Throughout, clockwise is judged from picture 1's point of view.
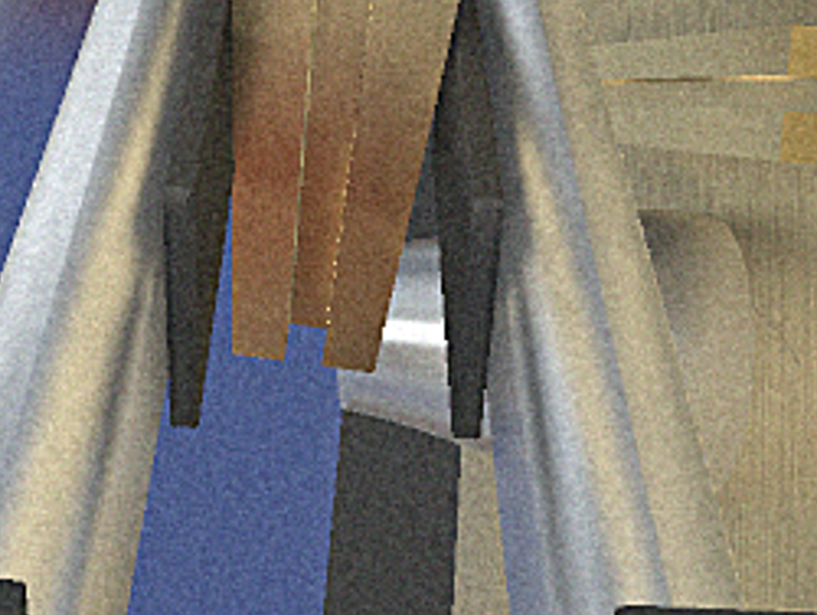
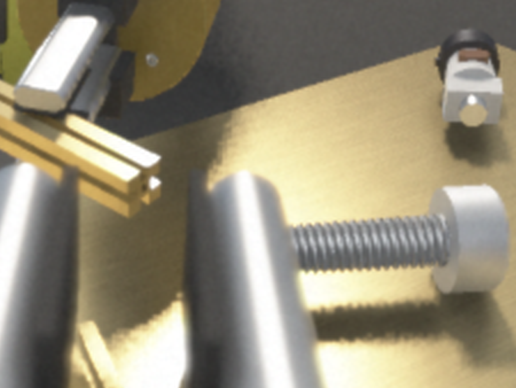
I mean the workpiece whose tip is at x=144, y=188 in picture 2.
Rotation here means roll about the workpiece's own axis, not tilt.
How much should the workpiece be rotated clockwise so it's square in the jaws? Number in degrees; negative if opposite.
-5.0

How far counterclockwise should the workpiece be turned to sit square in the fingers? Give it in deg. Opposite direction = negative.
5.0
